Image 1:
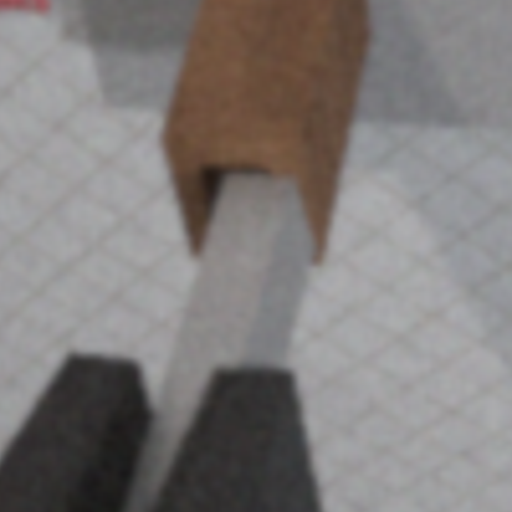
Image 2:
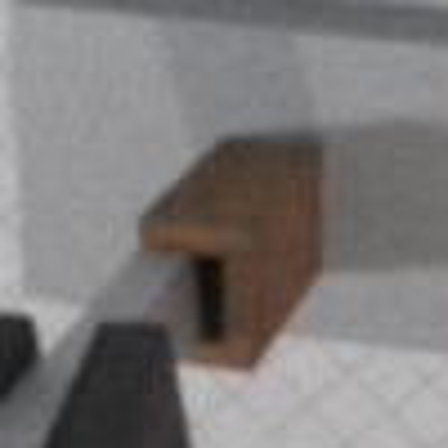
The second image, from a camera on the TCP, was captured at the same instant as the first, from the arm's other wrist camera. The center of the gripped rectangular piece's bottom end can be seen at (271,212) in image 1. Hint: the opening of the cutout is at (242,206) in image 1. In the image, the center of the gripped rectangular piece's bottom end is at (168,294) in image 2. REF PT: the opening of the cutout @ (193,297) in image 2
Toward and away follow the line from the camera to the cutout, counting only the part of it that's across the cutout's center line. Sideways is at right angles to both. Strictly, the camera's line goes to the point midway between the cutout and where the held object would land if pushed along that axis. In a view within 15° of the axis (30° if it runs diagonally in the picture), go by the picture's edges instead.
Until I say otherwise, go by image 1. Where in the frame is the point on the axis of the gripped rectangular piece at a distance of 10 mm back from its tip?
(248,293)
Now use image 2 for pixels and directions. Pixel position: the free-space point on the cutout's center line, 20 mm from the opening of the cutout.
(134,367)
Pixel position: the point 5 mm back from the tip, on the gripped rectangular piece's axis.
(155,310)
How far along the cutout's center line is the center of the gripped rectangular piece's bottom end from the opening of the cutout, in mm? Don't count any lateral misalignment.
0 mm
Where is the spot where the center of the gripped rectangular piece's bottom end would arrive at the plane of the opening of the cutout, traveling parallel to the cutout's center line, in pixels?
(168,293)
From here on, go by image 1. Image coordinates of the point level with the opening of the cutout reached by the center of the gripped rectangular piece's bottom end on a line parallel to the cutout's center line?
(272,210)
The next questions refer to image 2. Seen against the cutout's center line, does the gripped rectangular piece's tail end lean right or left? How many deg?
2 degrees right
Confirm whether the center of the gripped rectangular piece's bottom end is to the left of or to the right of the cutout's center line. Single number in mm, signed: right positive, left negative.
-3
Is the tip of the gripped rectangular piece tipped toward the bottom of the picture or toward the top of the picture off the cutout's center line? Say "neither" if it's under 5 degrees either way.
neither
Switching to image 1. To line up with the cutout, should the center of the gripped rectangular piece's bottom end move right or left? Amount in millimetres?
3 mm left
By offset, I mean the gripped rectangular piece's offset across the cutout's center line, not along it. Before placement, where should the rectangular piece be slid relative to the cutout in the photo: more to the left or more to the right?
It should be slid more to the left.
